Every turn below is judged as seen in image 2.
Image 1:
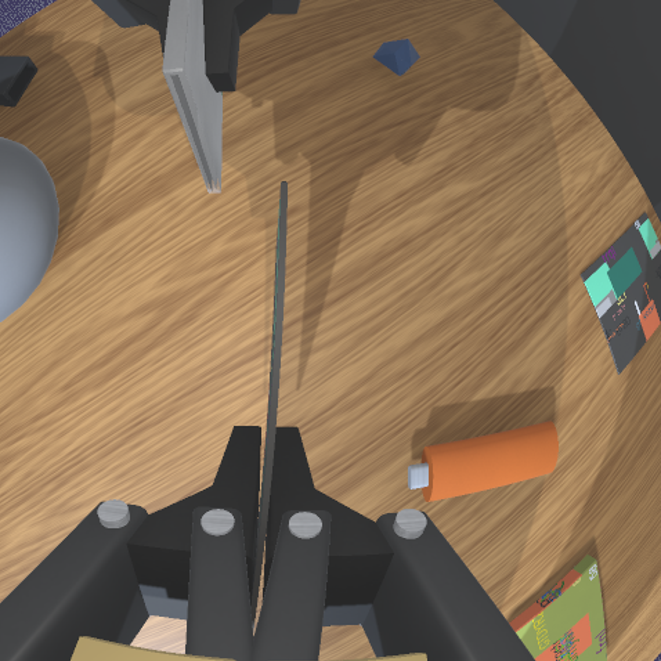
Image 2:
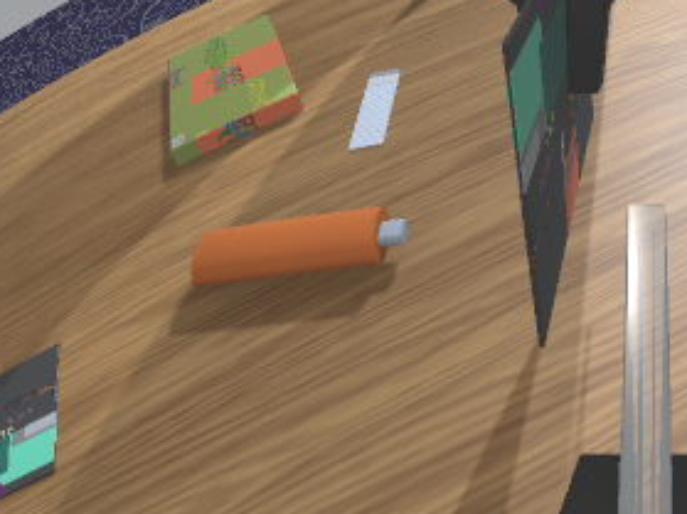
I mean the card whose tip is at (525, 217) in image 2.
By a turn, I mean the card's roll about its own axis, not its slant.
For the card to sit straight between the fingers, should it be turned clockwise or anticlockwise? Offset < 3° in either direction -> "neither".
neither
